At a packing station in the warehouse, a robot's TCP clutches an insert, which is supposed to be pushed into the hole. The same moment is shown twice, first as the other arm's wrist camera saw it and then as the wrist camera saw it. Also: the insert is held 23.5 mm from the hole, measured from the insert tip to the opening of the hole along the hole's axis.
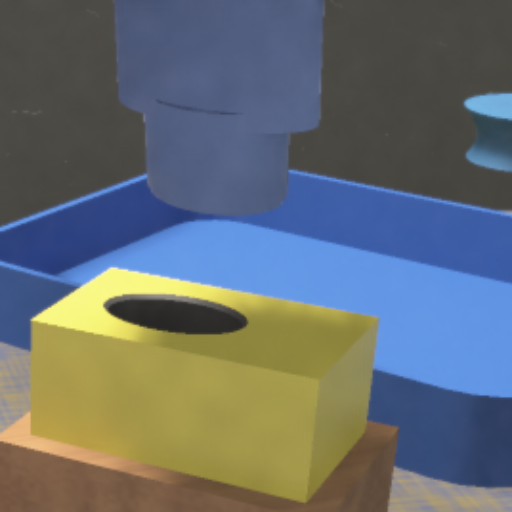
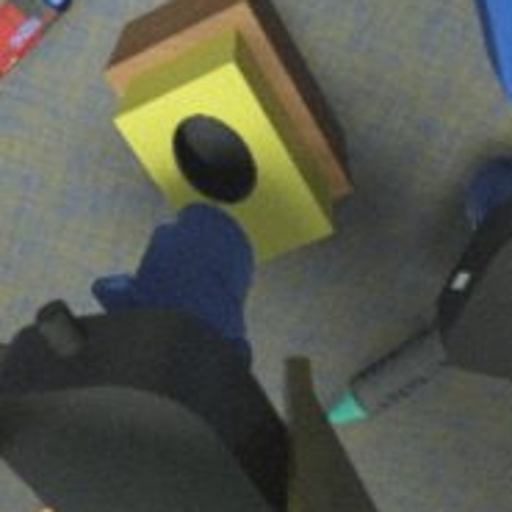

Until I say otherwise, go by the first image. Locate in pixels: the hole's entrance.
(174,313)
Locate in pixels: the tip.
(216,192)
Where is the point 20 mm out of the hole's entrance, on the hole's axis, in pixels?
(181,203)
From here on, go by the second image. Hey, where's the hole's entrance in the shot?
(214,160)
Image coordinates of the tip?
(216,243)
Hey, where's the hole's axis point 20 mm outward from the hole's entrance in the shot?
(208,207)
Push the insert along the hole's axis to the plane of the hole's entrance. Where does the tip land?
(222,185)
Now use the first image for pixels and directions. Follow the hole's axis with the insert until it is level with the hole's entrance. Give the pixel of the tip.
(207,323)
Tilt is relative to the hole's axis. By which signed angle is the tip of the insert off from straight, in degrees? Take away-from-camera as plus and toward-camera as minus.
+9.7°
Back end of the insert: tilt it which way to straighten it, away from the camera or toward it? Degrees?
Away from the camera, 9.7°
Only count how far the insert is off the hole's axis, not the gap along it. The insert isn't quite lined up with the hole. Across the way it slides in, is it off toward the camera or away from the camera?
toward
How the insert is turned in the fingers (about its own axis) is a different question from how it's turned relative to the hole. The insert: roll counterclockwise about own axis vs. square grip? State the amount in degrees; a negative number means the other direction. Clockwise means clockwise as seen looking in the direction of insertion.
26.3
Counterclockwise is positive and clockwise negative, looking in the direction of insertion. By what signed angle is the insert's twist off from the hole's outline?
-4.7°
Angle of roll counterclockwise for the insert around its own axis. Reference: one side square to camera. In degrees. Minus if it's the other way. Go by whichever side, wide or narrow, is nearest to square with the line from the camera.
-27.7
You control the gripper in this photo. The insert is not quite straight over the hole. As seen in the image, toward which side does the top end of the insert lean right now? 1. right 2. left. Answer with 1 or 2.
2
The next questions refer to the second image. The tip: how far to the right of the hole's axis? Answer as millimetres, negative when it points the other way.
2.5
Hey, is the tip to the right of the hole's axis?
yes
